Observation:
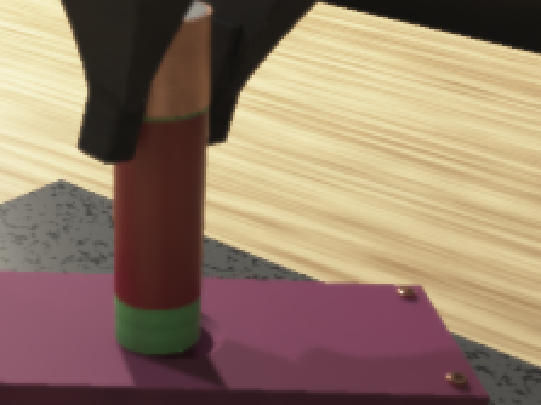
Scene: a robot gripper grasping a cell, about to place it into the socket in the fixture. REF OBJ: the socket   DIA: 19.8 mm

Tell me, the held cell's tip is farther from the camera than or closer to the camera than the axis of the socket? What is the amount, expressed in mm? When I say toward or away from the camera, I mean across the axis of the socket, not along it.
closer, 4.1 mm
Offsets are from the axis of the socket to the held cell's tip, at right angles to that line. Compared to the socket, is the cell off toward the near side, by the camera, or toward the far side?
Toward the near side, 4.1 mm.
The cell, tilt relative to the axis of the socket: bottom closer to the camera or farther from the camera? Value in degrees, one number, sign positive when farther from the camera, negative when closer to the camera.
-1
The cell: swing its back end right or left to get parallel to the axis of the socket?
right
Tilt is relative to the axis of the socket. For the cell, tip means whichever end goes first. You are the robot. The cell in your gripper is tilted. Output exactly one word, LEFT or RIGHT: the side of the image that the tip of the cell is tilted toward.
RIGHT
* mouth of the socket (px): (170, 330)
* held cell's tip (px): (157, 334)
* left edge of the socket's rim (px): (125, 325)
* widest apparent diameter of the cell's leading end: 85 px
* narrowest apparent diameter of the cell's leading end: 41 px
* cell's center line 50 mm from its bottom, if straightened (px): (187, 98)
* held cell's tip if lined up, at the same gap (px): (171, 326)
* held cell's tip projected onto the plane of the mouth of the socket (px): (157, 338)
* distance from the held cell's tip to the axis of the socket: 4.9 mm
